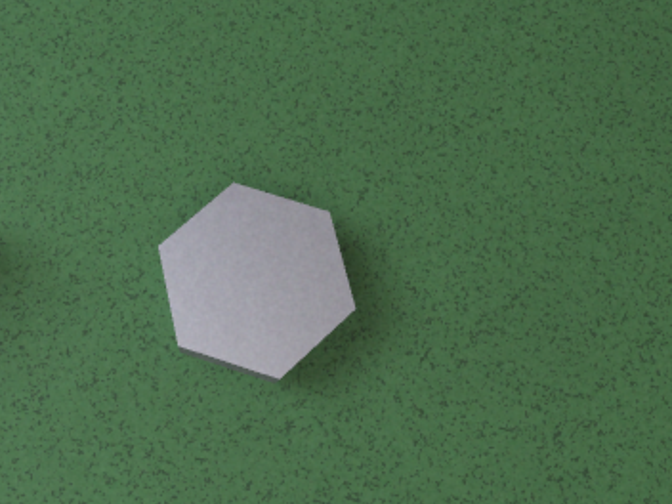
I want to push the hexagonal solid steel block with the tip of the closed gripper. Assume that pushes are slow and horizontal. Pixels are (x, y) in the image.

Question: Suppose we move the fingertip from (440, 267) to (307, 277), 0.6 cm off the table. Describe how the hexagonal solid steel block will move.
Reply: It slides along with almost no turn.
